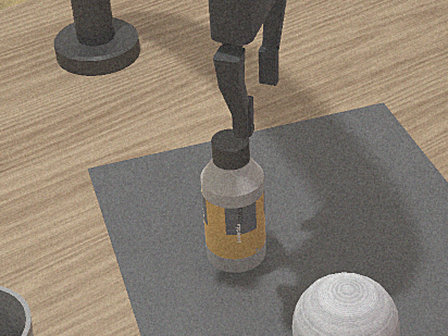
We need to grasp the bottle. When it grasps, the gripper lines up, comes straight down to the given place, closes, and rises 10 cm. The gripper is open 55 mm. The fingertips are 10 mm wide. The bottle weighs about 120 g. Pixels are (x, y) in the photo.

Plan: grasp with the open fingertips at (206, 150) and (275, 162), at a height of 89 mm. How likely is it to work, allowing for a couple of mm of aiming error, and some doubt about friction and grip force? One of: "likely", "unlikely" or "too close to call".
too close to call
